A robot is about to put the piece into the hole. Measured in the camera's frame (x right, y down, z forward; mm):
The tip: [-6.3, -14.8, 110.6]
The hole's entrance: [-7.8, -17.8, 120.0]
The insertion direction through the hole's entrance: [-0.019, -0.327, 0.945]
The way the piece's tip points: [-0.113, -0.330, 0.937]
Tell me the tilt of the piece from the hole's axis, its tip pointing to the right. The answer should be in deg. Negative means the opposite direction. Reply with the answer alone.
-5

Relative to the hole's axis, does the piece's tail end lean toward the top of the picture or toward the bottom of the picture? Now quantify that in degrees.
0 degrees

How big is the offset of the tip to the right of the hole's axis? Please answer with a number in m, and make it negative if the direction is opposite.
0.001

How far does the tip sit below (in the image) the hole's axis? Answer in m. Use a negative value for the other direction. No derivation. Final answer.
0.000
